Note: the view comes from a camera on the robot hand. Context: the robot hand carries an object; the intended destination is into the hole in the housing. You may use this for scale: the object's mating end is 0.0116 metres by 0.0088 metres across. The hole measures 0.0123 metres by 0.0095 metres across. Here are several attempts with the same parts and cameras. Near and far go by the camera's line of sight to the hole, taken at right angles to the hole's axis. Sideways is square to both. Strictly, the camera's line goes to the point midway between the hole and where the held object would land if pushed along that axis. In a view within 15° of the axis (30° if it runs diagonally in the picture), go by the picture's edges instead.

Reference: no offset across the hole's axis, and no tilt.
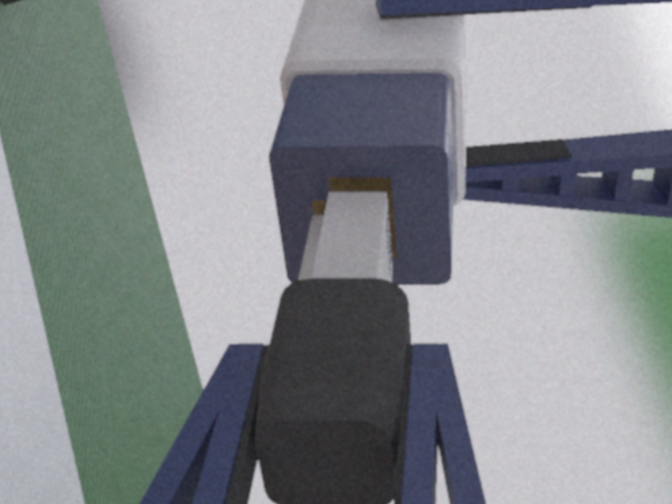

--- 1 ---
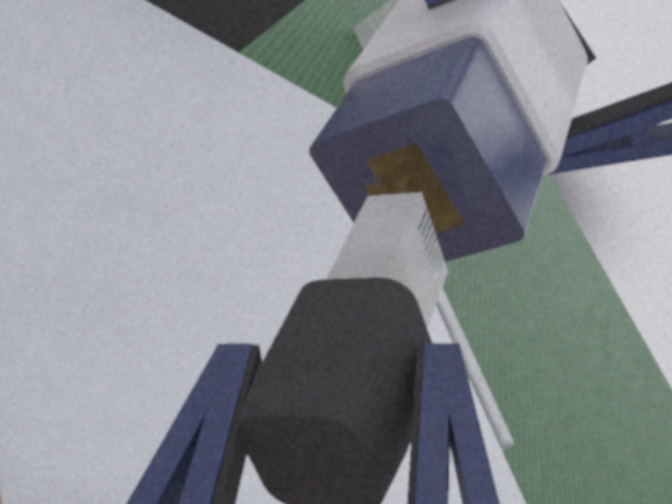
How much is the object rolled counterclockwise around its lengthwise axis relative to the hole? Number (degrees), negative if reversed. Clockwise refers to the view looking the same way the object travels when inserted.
-14

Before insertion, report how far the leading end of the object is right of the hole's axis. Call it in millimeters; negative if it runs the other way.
+1.3

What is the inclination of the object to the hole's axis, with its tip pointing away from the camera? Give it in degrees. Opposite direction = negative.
-2
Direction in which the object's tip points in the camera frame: [0.24, -0.53, 0.81]

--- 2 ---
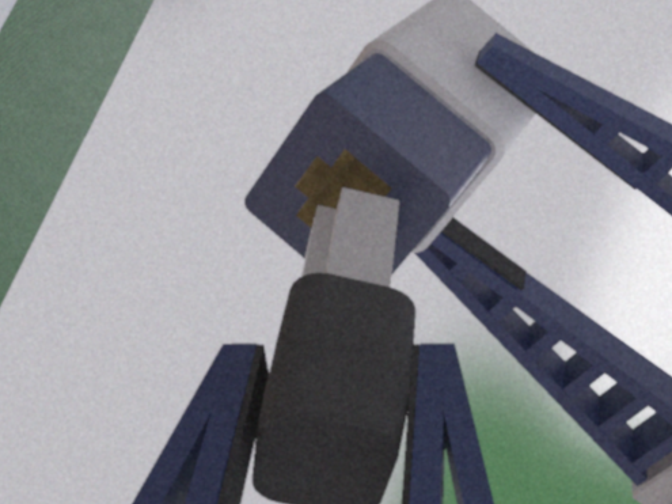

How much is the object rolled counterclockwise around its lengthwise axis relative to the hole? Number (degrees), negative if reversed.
+18

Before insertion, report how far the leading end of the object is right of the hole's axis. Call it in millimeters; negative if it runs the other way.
+3.8
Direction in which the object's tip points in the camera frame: [0.03, -0.54, 0.84]

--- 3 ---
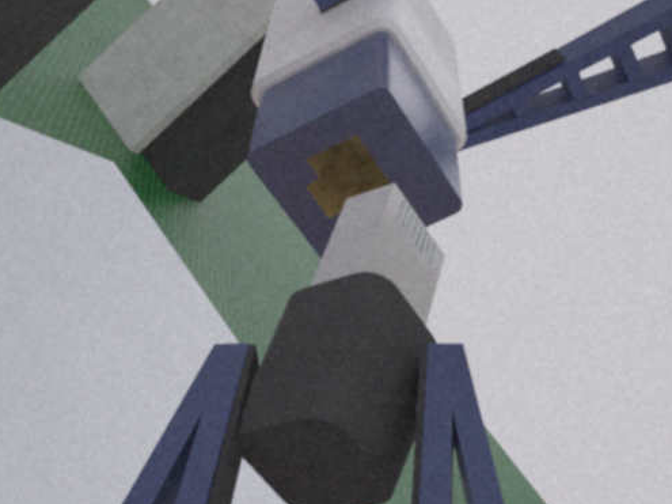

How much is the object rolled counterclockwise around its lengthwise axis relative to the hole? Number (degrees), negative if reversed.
+1

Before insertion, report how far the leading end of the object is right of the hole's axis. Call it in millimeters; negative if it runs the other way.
+5.0

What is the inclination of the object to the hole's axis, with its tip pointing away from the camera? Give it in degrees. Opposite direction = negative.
-7
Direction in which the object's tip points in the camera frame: [0.19, -0.57, 0.80]

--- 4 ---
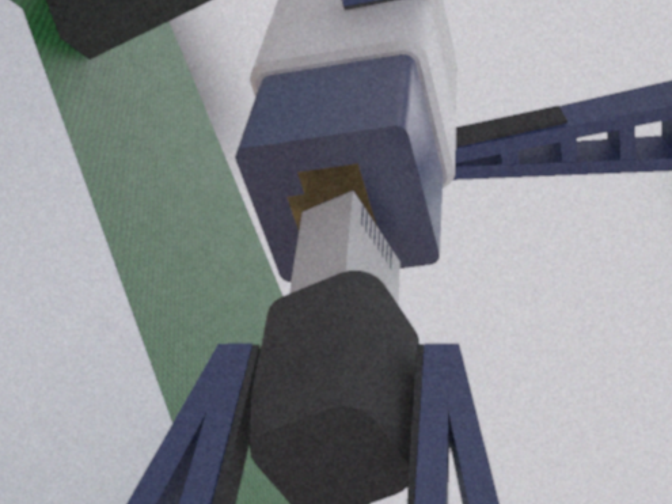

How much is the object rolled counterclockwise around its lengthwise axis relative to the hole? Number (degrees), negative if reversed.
+15

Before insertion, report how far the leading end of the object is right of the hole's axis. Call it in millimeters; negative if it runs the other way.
+1.9

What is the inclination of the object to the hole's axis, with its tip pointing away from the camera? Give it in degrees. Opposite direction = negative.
+3
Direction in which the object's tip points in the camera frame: [-0.02, -0.50, 0.86]

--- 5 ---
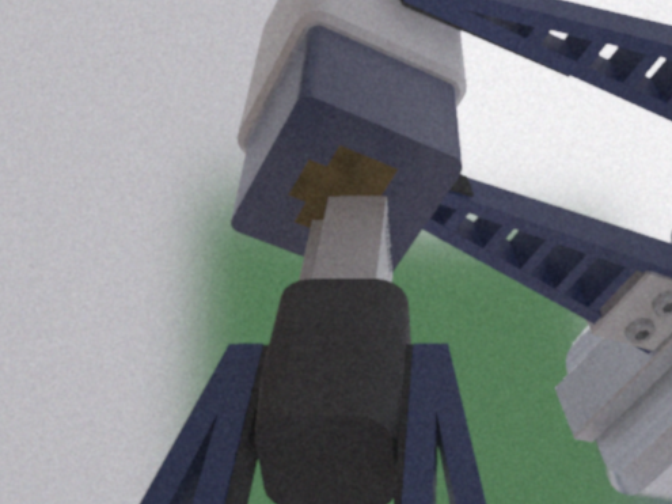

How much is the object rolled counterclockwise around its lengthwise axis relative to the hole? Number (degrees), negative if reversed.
+31

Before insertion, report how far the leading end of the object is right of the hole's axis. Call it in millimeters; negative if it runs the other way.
+2.1

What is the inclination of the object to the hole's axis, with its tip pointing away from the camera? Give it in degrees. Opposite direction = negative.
+2
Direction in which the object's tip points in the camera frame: [0.03, -0.51, 0.86]

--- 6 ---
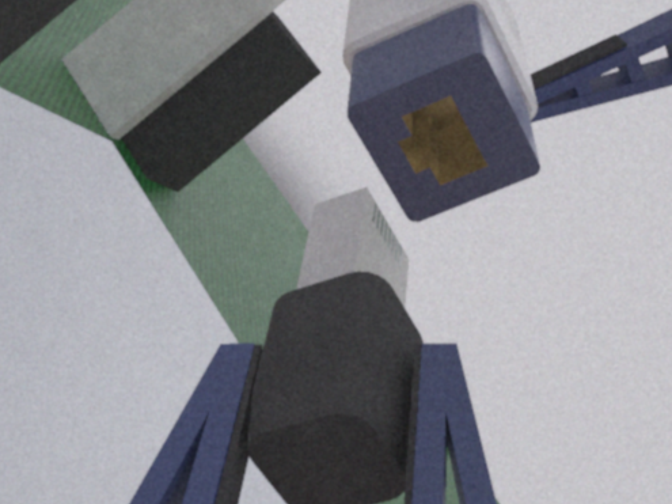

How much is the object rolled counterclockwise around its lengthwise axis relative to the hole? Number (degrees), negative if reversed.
-2

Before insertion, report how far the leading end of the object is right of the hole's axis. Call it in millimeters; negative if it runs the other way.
-10.3

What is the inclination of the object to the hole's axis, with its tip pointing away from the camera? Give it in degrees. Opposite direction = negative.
-3
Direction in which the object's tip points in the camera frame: [0.03, -0.54, 0.84]

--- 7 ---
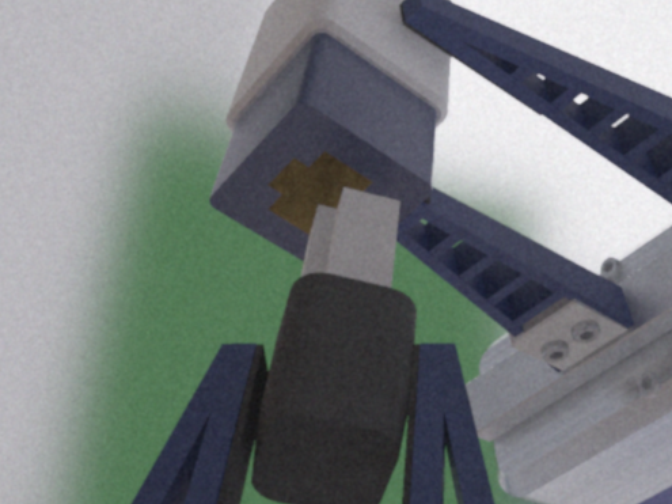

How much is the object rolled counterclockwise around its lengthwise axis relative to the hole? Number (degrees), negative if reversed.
+24

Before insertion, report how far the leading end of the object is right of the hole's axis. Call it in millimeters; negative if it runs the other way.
+5.5

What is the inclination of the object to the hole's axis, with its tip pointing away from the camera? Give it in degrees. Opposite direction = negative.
+2
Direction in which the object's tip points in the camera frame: [0.03, -0.54, 0.84]
